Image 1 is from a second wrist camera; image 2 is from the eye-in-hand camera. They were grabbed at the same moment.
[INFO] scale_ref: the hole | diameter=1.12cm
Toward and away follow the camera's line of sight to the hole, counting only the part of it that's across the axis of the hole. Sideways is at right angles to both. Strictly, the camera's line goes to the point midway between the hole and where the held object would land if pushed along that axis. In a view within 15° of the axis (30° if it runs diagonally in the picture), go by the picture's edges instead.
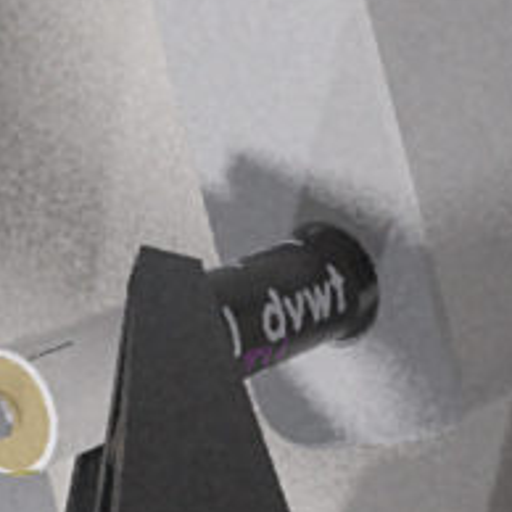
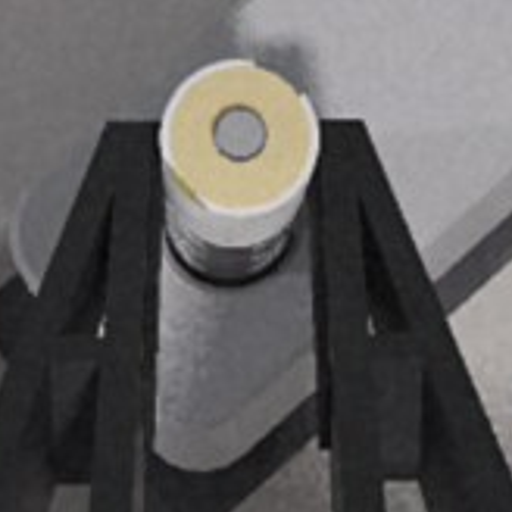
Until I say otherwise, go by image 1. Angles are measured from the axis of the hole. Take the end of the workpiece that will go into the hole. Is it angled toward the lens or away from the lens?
Away from the lens
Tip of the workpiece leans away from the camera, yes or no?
Yes
